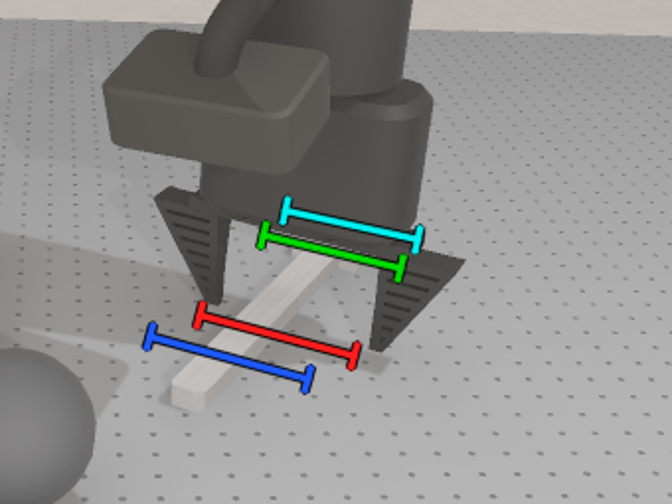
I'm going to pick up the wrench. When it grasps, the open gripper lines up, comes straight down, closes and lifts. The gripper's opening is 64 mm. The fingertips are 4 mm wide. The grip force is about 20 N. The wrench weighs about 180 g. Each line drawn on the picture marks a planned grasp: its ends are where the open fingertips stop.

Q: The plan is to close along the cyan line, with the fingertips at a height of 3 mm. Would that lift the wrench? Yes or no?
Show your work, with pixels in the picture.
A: Open fingertips: (285, 210) and (417, 239)
Way in: clear.
Between the pads: nothing. They close 4 mm to the side of it.
Answer: No
